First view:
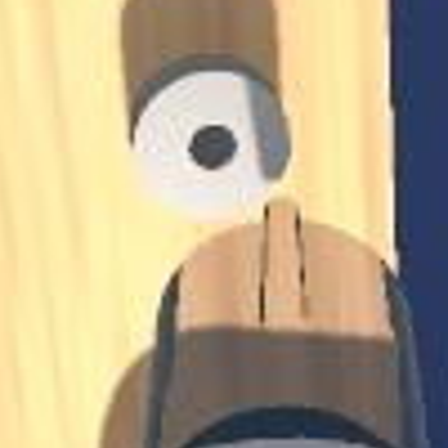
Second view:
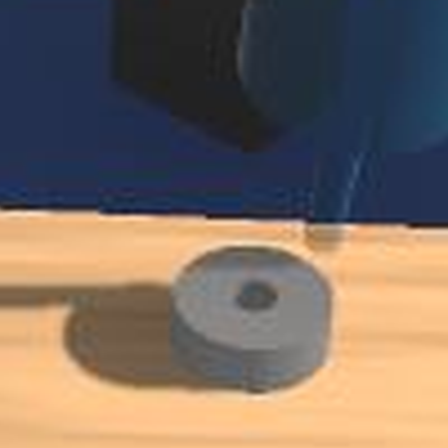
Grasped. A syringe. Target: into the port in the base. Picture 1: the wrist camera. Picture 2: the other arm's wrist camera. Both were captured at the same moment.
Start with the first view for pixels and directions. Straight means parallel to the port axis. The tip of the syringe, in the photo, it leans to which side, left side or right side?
right
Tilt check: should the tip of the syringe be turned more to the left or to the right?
left
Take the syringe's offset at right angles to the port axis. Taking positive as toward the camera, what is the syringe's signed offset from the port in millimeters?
-8.3 mm
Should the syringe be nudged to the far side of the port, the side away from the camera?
No
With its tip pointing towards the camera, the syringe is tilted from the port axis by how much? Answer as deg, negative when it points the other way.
0.4
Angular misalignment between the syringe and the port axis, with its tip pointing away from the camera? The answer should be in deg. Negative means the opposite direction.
-0.4
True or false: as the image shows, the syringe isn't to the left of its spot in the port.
True
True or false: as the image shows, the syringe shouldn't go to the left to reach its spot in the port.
False
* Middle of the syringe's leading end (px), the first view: [281, 211]
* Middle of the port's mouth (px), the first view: [212, 147]
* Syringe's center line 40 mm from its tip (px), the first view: [285, 432]
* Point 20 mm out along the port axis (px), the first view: [241, 227]
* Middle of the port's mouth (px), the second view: [254, 295]
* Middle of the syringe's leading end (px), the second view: [321, 241]
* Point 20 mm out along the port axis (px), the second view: [268, 130]
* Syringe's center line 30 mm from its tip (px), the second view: [368, 20]
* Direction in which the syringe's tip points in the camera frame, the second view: [-0.14, 0.76, 0.64]
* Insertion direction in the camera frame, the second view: [-0.08, 0.85, 0.51]
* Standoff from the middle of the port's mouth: 2.2 mm
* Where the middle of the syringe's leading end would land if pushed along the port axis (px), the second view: [320, 258]
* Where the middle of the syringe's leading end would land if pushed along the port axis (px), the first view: [278, 202]
